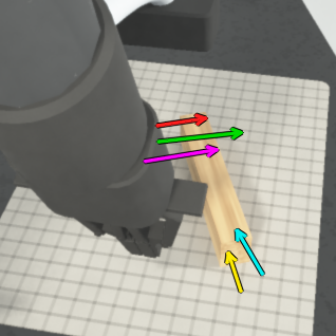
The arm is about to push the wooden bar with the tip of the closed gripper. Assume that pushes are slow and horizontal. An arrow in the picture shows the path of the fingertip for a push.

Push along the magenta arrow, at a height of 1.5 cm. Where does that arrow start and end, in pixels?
From [145, 161] to [216, 149]

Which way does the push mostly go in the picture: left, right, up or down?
right

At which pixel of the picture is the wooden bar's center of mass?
[212, 183]

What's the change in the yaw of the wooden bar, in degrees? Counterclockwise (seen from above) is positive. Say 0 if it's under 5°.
-26
